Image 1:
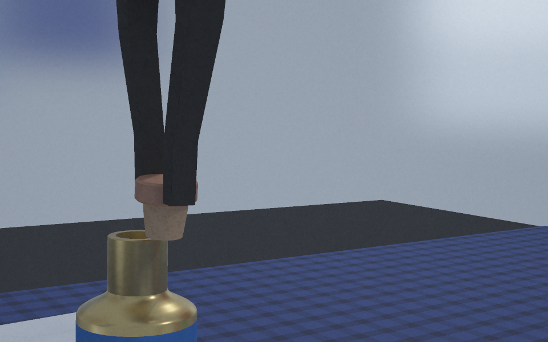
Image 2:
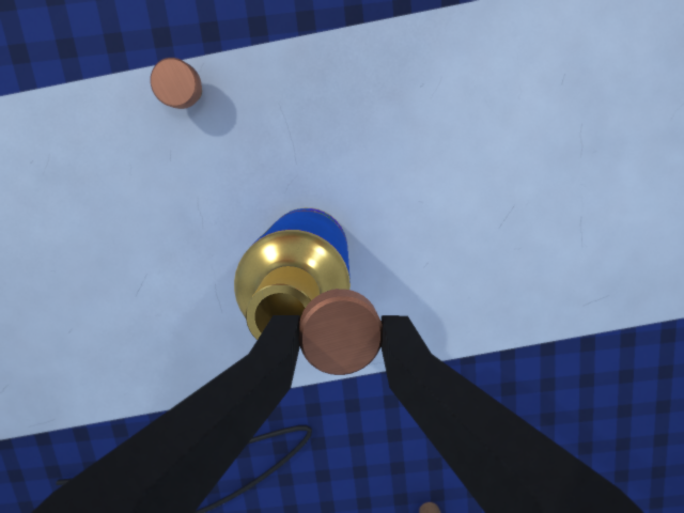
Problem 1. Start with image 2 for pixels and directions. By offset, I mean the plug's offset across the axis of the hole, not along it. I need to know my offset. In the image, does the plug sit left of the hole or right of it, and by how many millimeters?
Right of it, 18 mm

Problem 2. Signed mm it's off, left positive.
-18 mm

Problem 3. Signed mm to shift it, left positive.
18 mm

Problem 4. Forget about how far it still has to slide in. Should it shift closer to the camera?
No

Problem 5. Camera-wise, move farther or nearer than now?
Farther

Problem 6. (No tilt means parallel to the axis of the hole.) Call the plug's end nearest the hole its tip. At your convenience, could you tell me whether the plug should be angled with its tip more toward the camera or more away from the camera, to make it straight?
Toward

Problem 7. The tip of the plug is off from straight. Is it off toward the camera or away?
away

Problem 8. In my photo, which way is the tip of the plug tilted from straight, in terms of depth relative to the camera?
Away from the camera

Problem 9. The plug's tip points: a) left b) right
a

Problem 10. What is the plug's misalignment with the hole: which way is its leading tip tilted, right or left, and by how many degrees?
Left, 5 degrees

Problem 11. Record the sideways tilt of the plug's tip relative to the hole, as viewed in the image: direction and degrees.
Left, 5°
